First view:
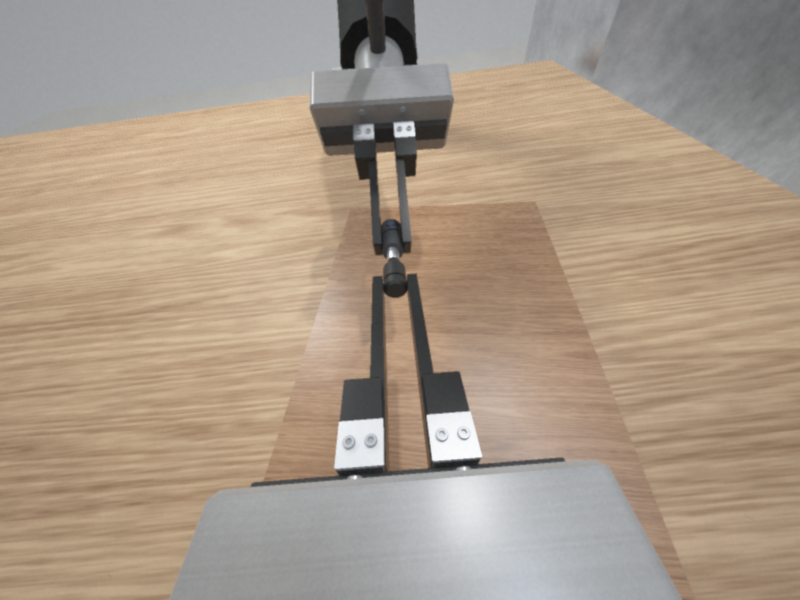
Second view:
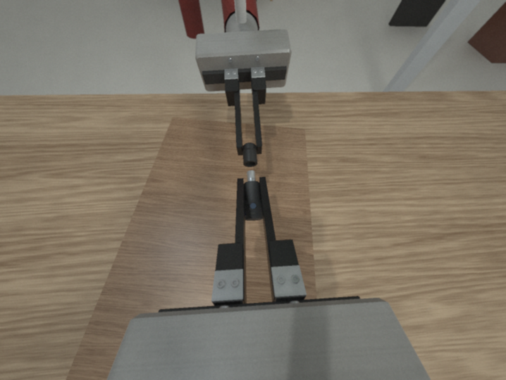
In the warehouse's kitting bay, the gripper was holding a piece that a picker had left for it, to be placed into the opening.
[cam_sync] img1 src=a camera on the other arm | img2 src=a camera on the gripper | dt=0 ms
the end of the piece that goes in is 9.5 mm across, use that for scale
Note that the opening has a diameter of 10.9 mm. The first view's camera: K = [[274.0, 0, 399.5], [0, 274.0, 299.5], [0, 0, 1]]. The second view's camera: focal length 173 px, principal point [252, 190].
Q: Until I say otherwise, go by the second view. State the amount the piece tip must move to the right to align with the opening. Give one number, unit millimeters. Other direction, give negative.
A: 0
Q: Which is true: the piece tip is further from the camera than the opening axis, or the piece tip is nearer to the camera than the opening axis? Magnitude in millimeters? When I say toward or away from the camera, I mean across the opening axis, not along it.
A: 0 mm
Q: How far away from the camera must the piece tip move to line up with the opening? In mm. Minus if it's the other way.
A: 0
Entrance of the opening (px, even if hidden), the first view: [394, 269]
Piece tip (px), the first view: [393, 261]
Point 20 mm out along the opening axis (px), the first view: [393, 254]
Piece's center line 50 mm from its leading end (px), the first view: [391, 229]
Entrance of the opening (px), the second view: [250, 164]
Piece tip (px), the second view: [250, 172]
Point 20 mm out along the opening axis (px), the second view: [251, 180]
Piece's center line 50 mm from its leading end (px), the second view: [253, 217]
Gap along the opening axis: 9 mm
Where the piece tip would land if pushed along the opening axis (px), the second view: [250, 164]
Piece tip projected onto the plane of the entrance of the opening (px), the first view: [394, 269]
